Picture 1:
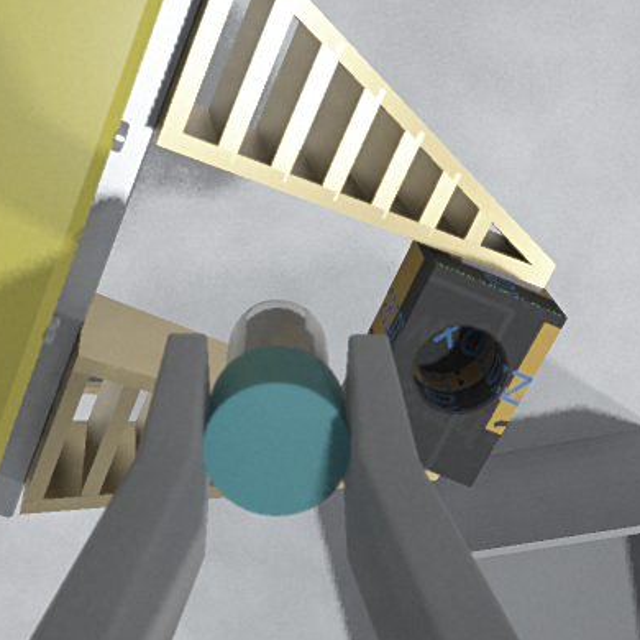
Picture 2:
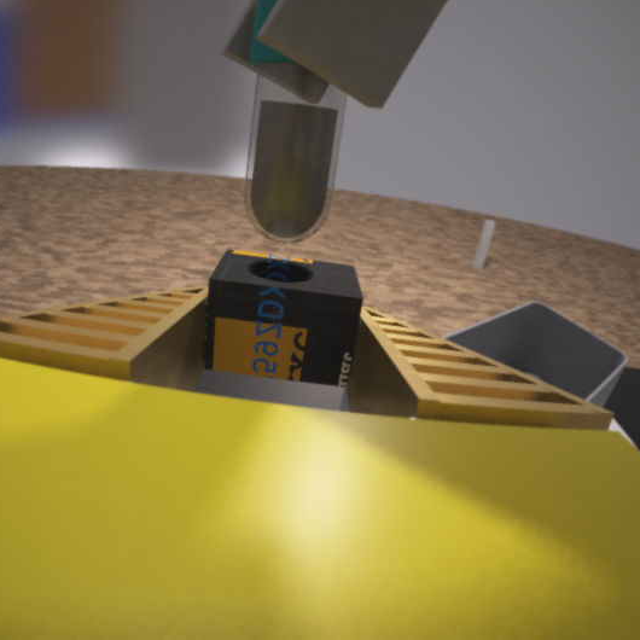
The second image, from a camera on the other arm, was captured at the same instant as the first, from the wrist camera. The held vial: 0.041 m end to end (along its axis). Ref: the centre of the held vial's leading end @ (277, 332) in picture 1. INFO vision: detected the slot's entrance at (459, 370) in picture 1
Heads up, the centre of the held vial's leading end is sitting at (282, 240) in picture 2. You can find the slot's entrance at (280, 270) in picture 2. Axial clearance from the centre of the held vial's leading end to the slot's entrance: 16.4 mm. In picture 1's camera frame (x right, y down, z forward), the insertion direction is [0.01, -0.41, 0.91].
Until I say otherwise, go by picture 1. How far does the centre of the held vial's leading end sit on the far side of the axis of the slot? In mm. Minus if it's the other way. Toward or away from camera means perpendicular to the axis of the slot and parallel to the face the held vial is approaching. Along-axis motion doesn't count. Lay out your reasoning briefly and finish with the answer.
Picture 1: leading end at (277, 332), slot at (459, 370)
Picture 2: leading end at (282, 240), slot at (280, 270)
Let g be the gap along the axis, d the offset away from picture 1's camera, and s the offset to the right in picture 1
s ≈ -26.9 mm
In picture 1 it looks -15.7 mm out along the axis: 0.41 g + 0.9 d + 0.17 s = -15.7
In picture 2 it looks 5.0 mm out along the axis: 0.95 g + 0.19 d + 0.26 s = 5.0
Solving: g = 16.6 mm, d = -19.9 mm
So: -19.9

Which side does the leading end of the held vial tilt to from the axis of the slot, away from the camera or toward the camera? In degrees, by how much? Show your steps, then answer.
If it were straight, the held vial would be seen about 20° from end-on
It's seen about 20° from end-on
Its rear end leans 20 - 20 = 0°
So: 0°
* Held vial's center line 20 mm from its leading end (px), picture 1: (277, 383)
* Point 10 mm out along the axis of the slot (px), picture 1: (468, 393)
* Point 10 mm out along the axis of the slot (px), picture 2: (285, 231)
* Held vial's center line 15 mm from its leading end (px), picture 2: (293, 151)
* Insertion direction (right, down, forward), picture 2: [-0.13, 0.91, 0.40]
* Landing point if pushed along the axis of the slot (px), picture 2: (271, 329)
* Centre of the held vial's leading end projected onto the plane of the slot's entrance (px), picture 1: (278, 298)
